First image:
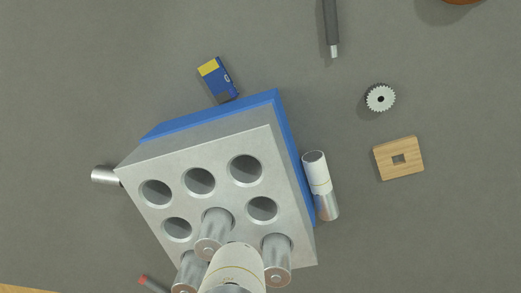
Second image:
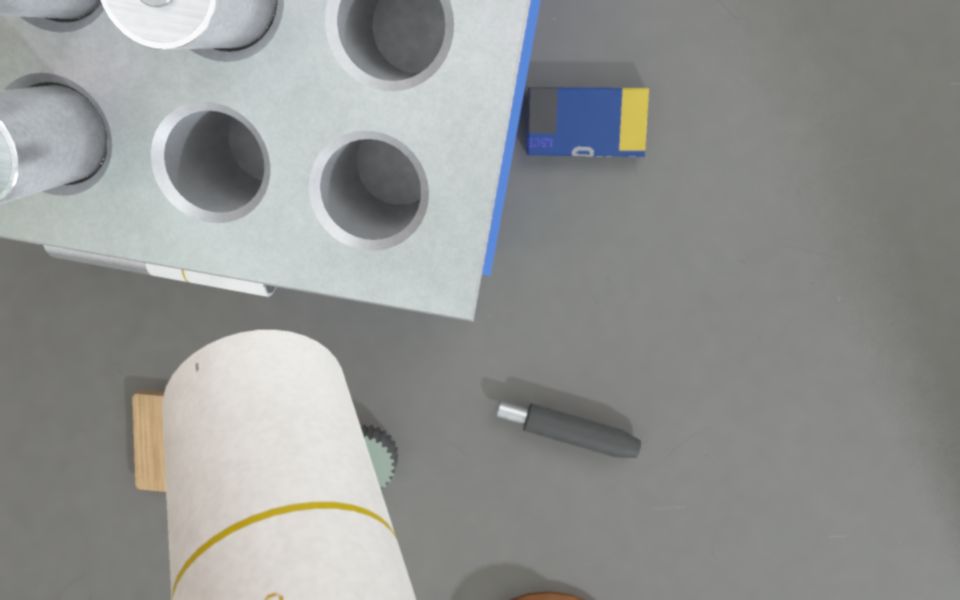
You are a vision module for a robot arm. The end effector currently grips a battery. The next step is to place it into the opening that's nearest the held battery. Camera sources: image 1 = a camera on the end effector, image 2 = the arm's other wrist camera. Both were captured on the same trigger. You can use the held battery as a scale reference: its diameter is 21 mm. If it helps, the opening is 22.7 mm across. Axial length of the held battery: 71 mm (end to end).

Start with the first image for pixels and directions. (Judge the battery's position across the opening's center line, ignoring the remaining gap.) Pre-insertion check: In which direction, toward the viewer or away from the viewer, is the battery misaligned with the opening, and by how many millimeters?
Toward the viewer, 7 mm
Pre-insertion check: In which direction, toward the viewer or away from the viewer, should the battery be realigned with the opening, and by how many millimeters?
Away from the viewer, 7 mm
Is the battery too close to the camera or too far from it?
Too close
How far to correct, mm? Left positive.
5 mm
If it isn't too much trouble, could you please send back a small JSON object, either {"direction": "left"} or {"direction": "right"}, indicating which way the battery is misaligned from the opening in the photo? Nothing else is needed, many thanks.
{"direction": "right"}
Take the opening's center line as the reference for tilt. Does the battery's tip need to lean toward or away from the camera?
It needs to lean toward the camera.
